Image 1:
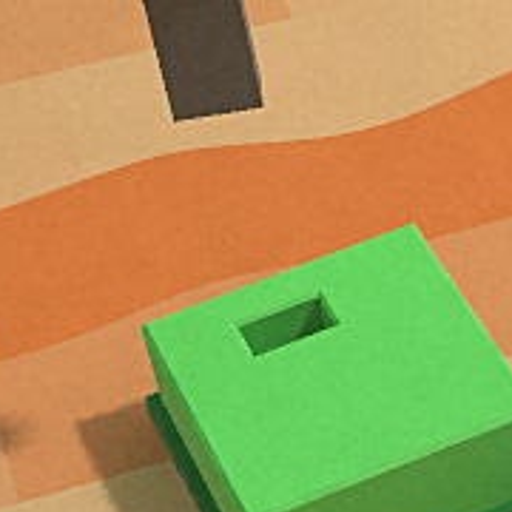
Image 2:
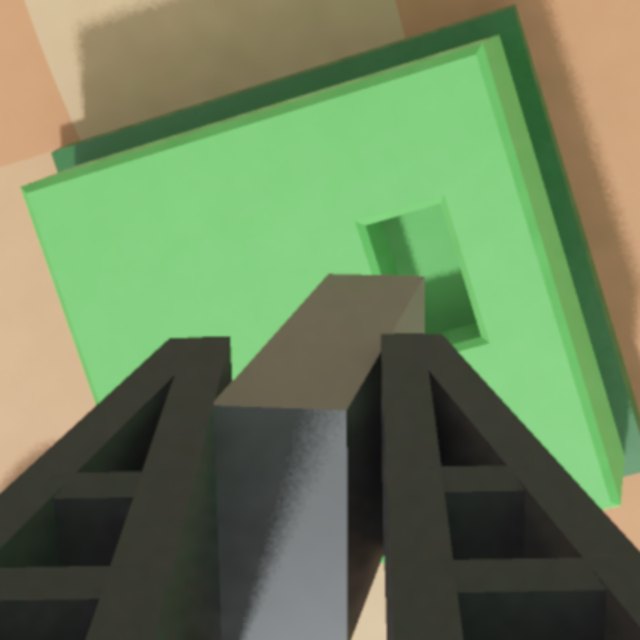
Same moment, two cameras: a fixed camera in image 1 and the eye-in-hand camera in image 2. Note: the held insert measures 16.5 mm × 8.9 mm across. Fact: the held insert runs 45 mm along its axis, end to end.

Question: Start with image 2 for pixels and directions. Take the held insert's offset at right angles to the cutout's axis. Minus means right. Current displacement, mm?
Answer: -3 mm
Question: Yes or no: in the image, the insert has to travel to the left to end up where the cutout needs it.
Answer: Yes
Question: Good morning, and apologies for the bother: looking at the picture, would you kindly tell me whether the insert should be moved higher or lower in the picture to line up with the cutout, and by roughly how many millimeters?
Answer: Lower, by 3 mm
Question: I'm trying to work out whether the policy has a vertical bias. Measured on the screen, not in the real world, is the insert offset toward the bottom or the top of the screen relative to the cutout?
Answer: Top
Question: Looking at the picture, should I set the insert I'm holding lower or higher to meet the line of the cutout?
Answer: lower
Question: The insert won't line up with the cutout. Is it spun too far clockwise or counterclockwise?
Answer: It's spun 18° too far clockwise.
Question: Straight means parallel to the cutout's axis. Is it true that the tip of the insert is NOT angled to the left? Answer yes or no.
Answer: no
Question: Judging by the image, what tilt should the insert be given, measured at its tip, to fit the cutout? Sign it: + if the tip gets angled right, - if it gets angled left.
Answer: 2°
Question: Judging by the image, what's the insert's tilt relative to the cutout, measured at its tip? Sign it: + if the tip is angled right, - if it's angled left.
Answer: -2°
